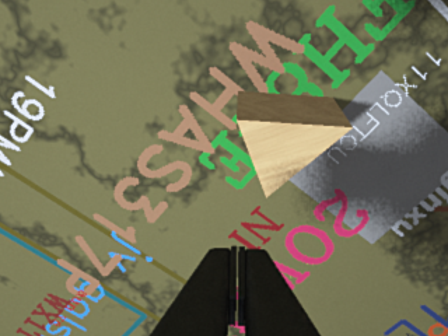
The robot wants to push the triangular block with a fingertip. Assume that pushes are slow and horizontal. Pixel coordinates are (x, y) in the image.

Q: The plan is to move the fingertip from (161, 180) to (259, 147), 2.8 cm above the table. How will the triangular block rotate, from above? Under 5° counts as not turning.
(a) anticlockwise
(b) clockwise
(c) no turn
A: c
